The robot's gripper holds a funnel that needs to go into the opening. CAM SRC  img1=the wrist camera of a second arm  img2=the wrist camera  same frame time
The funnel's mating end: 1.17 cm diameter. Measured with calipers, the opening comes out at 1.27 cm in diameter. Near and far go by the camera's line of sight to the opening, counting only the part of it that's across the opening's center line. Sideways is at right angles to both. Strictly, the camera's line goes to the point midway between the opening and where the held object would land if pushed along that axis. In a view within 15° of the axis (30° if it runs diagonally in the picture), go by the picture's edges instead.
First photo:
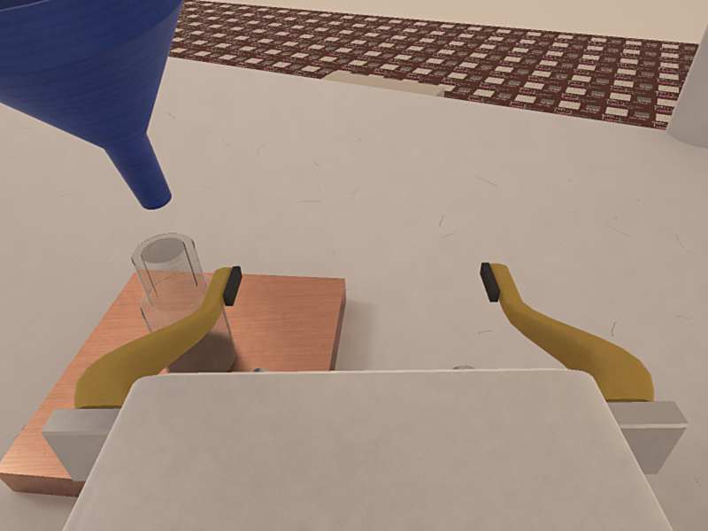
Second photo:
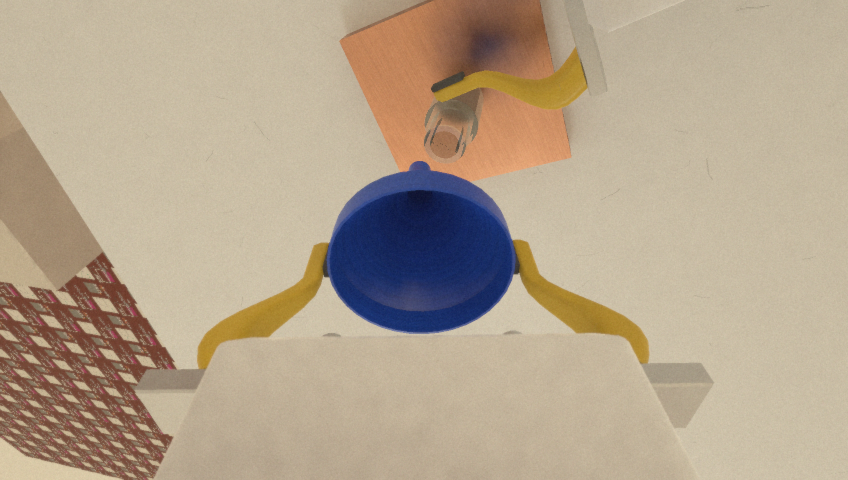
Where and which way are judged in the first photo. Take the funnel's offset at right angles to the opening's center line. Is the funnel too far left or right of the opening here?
right
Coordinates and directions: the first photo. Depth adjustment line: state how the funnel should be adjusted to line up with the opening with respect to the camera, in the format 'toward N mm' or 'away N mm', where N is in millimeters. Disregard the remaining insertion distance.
toward 11 mm
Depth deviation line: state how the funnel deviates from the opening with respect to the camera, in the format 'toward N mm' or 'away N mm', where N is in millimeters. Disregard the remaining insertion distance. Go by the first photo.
away 11 mm
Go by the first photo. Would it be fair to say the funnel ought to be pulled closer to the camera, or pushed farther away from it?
pulled
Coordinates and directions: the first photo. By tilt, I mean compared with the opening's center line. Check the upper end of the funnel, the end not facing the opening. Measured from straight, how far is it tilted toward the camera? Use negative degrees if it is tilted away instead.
10°
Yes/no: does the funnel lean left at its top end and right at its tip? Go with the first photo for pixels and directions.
yes
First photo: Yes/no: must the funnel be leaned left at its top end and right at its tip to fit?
no
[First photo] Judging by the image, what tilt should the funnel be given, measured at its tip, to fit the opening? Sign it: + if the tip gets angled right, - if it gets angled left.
-7°
